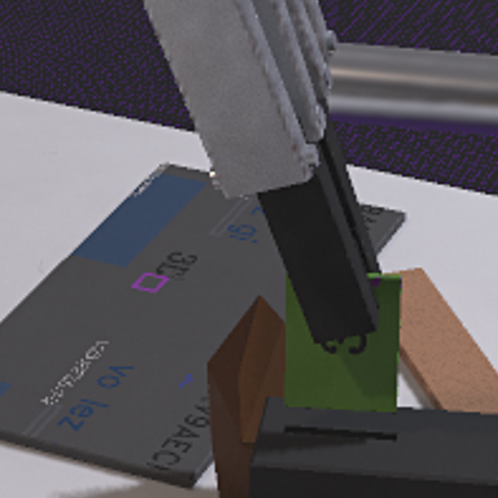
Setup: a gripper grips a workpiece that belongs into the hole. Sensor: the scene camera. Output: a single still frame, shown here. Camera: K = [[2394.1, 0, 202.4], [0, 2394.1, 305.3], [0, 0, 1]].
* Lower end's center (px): [340, 407]
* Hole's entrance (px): [340, 433]
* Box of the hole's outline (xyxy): [283, 425, 397, 440]
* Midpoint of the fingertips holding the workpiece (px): [349, 309]
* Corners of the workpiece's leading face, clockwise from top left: [285, 402], [397, 408], [396, 413], [284, 406]
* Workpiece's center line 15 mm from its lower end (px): [342, 345]
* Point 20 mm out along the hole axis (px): [341, 354]
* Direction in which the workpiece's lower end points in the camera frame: [0.00, 0.89, 0.45]
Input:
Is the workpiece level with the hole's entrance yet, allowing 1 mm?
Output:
No
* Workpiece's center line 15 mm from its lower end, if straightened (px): [341, 348]
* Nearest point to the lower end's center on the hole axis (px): [340, 407]
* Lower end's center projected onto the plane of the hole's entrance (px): [340, 433]
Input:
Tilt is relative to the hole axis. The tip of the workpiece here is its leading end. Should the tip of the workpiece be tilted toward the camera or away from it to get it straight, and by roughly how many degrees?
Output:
Away from the camera, 5°
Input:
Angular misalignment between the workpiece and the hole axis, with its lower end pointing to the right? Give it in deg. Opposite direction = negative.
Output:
0
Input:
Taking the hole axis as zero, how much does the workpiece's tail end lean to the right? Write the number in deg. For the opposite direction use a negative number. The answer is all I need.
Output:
0
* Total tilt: 5°
